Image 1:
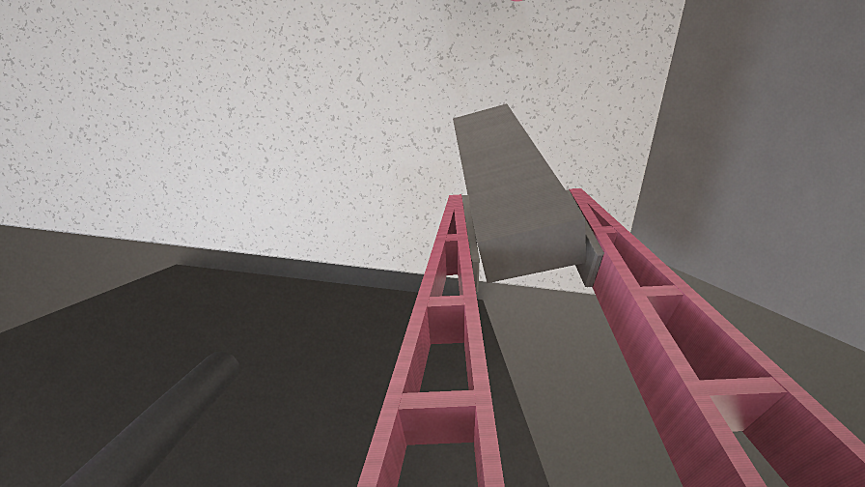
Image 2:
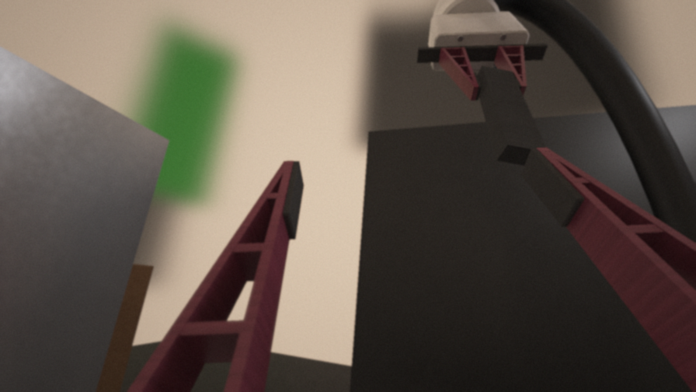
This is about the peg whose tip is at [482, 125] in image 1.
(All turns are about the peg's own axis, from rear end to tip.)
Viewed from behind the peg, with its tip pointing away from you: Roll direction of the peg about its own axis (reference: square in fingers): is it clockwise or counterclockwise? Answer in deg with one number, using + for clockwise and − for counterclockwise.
-12
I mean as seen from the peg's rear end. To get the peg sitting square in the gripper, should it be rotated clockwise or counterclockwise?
Clockwise
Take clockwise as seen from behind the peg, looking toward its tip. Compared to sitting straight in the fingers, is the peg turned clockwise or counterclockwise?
Counterclockwise
